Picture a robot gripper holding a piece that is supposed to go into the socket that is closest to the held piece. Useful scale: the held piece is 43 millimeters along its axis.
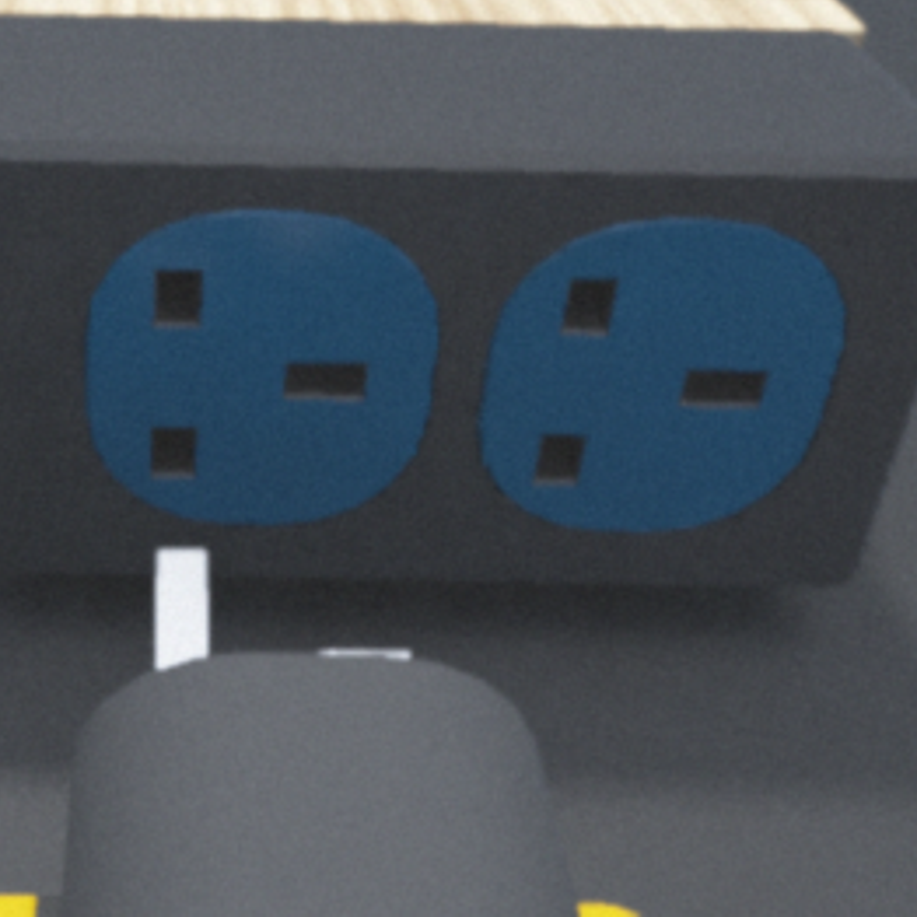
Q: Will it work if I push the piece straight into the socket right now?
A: Not yet. Shift the piece 0.42 cm nearer to the camera. Then slide it straight in.
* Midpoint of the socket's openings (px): [259, 379]
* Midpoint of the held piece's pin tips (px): [281, 661]
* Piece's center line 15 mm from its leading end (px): [293, 812]
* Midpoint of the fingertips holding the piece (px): [304, 914]
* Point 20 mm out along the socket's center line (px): [269, 508]
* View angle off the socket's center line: 39°
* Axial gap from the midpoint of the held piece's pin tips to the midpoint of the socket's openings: 3.49 cm
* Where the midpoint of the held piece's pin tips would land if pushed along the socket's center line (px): [260, 408]
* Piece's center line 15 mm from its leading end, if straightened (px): [293, 812]
